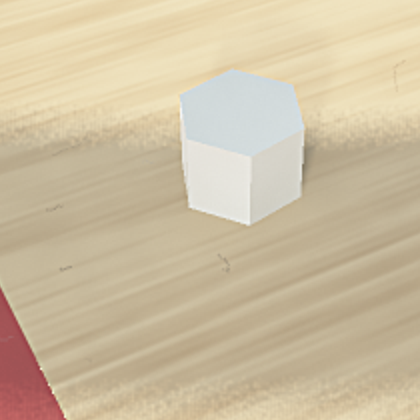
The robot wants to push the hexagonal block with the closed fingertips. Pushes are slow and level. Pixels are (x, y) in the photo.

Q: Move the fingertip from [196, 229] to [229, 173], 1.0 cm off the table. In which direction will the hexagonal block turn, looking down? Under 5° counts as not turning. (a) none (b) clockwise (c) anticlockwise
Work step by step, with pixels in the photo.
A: In the photo, it goes mostly up.
The center of mass is at [240, 146]. Projected to the push's height, it's at [240, 156].
The push's line passes through the center of mass.
Pushing up, through the center of mass, slides it with almost no turn.
Answer: a
